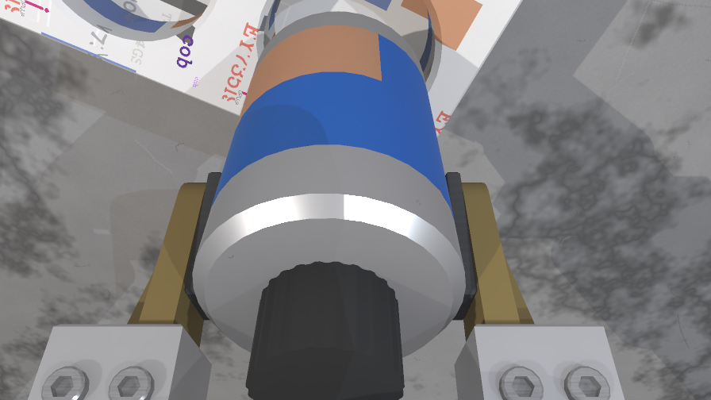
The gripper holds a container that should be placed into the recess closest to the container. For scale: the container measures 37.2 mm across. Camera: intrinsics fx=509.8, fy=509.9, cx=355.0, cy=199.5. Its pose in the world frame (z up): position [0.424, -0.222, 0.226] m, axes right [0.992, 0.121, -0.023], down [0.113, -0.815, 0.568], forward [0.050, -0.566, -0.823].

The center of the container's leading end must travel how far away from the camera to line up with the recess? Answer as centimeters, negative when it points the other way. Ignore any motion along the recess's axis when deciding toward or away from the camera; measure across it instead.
-0.5

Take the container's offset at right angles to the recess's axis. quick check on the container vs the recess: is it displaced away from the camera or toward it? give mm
away from the camera, 5 mm

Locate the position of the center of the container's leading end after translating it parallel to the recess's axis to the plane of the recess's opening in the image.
(341, 74)

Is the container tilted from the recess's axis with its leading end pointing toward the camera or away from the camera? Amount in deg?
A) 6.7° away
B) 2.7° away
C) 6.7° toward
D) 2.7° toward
C

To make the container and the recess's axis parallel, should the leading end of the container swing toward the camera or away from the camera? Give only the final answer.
away

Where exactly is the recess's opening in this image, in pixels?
(348, 52)

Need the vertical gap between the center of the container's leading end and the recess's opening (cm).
1.0 cm

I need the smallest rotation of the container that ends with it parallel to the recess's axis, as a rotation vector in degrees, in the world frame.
[-7, -2, 0]

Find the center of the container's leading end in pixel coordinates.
(339, 91)

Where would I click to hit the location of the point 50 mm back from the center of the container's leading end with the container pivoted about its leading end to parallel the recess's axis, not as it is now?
(321, 232)

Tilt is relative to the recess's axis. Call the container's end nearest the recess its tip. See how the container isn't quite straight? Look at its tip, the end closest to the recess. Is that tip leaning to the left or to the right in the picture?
Left

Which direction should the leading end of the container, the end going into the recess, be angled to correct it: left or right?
right

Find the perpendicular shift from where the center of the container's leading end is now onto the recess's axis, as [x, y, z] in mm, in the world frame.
[1.1, 5.5, 0.0]

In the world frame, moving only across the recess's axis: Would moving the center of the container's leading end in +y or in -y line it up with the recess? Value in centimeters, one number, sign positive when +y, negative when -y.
0.5

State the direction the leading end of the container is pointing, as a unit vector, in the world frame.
[-0.04, 0.12, -0.99]

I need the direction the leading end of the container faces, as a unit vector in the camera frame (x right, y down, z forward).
[0.00, -0.66, 0.75]

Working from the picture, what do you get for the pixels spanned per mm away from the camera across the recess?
4.3

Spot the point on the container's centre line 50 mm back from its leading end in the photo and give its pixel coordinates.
(331, 263)
